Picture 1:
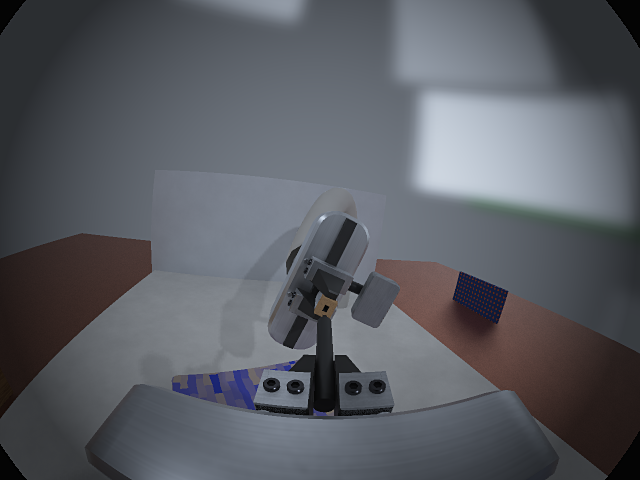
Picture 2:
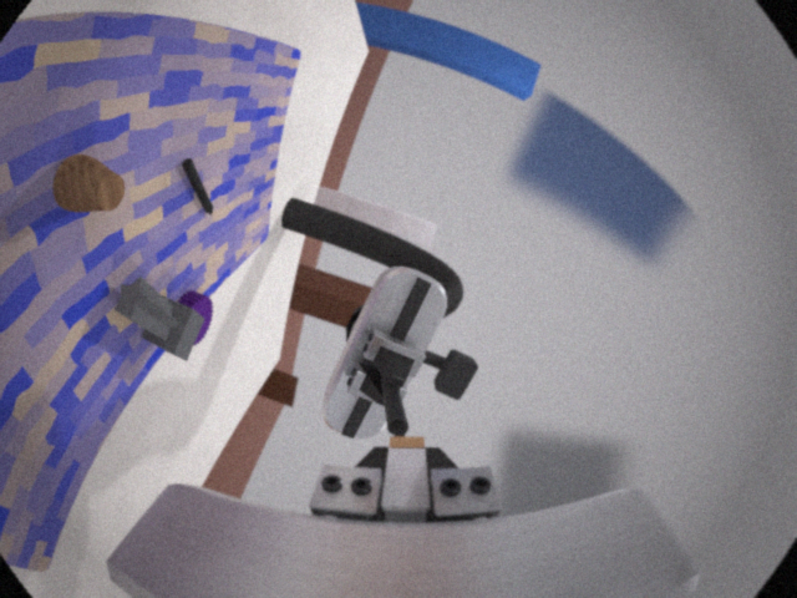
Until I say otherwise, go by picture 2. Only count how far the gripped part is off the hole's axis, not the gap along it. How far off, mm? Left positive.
3 mm
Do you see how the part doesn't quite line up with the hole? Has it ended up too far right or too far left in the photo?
It's ended up too far left.
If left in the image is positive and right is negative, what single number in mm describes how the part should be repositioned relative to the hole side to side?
-3 mm
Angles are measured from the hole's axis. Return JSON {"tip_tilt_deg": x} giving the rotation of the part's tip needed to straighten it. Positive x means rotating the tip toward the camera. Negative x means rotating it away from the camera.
{"tip_tilt_deg": 4}
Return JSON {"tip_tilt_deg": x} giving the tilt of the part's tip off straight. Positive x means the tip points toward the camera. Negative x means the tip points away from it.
{"tip_tilt_deg": -4}
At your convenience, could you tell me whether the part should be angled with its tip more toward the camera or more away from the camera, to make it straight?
Toward
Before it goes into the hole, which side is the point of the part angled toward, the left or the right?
It's angled toward the right.
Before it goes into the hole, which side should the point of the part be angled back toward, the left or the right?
It should be angled back toward the left.
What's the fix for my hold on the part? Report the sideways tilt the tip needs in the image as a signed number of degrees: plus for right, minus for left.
-8°
